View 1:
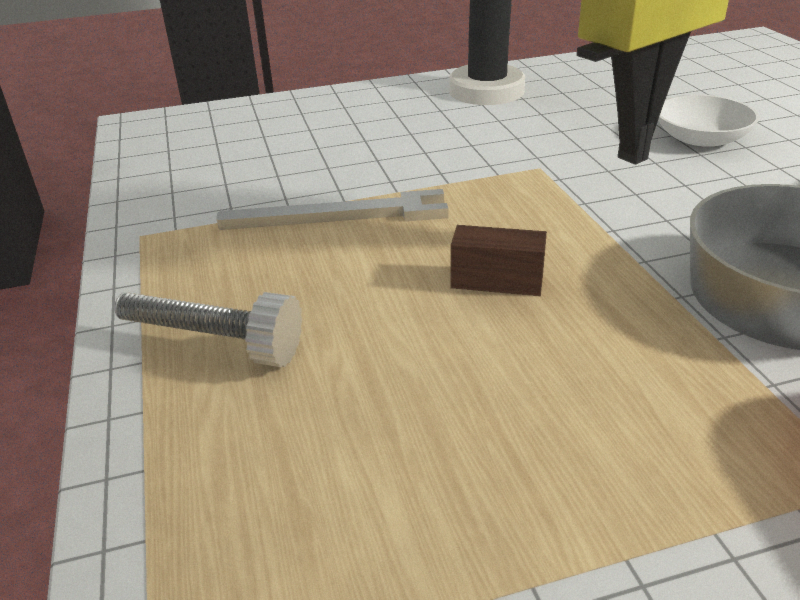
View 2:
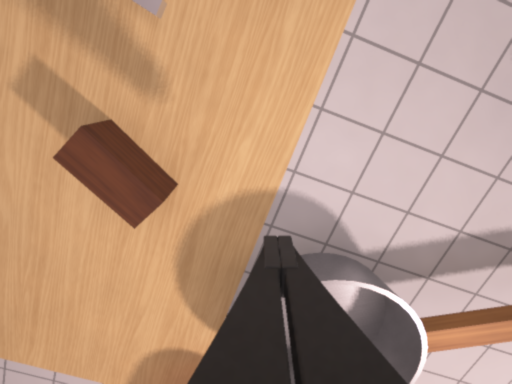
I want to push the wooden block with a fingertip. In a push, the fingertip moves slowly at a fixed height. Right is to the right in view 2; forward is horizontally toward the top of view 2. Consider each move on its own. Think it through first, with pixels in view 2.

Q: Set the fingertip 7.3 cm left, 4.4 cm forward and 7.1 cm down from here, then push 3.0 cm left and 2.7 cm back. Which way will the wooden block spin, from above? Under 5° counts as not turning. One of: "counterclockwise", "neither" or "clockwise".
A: Center of mass: (122, 172)
Path: (172, 145) to (137, 180)
Looking along the push, its line passes 1.0 cm left of the center of mass.
Pushing on the left turns it clockwise.
Answer: clockwise

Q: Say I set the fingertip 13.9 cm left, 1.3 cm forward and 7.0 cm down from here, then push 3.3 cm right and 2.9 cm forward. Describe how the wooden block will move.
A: Center of mass: (122, 172)
Path: (90, 185) to (127, 148)
Looking along the push, its line passes 1.1 cm left of the center of mass.
Pushing on the left turns it clockwise.
Answer: It slides, and turns clockwise by about 50° (seen from above).

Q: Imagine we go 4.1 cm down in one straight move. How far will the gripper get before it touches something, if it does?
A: Path of the gripper's tip: (277, 249) to (273, 217)
Height above the table: 7.9 cm to 3.7 cm
Nothing is in the way.
Answer: All the way
